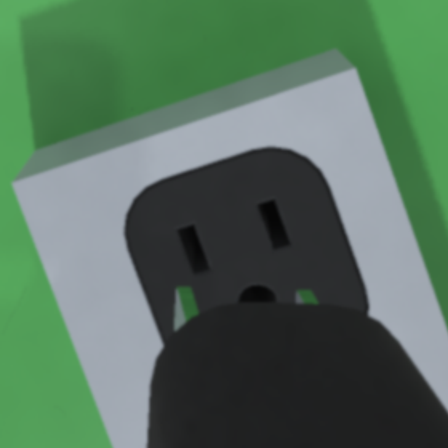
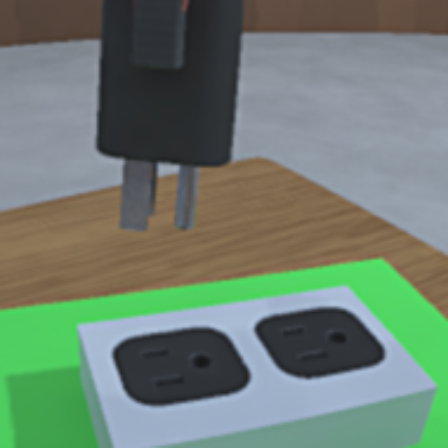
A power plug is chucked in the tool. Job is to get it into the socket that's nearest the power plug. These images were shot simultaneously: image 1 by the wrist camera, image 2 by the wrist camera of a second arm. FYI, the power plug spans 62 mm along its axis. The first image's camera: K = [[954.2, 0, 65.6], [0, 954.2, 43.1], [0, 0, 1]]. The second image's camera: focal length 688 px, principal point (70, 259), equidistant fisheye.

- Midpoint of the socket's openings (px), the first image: (245, 268)
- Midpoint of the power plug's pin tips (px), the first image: (237, 358)
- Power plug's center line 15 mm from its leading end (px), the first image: (268, 443)
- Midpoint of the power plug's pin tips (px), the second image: (159, 224)
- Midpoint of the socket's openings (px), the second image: (180, 363)
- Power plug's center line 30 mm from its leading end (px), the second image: (168, 96)
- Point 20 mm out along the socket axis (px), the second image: (182, 300)
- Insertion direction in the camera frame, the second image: [0.06, 0.88, 0.48]
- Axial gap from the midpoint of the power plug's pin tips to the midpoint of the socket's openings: 42.3 mm
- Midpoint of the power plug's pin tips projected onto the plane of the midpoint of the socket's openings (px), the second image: (157, 368)
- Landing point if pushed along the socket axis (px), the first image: (227, 230)

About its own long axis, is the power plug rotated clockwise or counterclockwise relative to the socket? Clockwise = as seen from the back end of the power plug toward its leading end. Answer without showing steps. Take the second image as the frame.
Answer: Clockwise

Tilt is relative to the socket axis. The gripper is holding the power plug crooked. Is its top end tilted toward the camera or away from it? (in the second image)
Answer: away

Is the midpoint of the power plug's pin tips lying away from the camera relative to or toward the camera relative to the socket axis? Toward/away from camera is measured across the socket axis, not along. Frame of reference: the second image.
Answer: Toward

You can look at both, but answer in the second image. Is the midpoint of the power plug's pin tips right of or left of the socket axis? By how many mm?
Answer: Left, 6.0 mm

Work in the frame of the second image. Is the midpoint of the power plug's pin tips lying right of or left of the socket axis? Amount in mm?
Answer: Left, 6.0 mm

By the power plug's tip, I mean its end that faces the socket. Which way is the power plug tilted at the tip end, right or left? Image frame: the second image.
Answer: Left

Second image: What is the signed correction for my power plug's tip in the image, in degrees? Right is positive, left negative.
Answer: 4°
